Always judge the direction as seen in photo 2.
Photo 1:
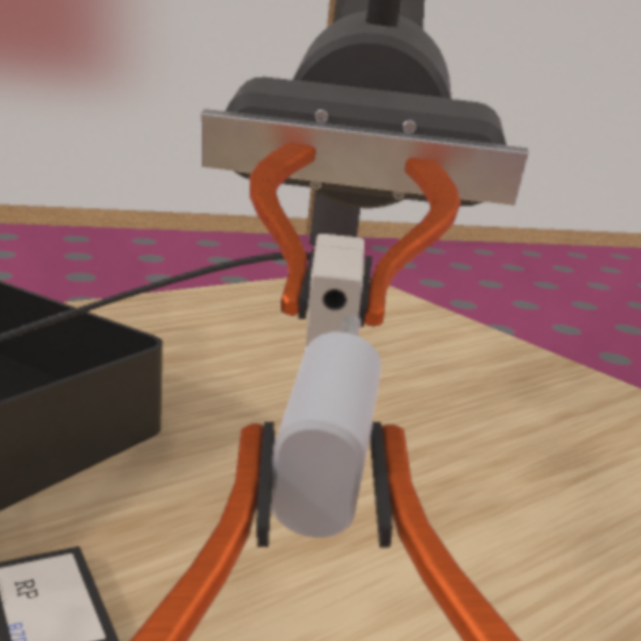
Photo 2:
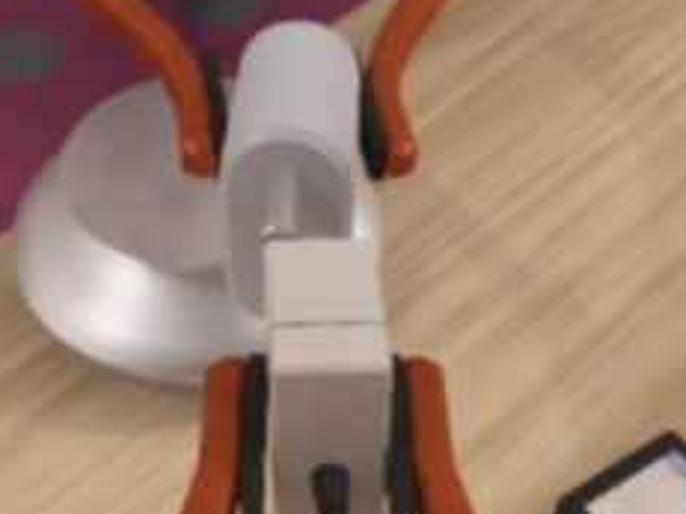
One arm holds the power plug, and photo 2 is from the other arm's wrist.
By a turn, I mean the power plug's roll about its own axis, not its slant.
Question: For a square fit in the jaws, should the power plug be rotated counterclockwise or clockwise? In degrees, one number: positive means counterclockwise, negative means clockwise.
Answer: -5
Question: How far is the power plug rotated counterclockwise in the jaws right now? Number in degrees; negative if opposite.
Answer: 5
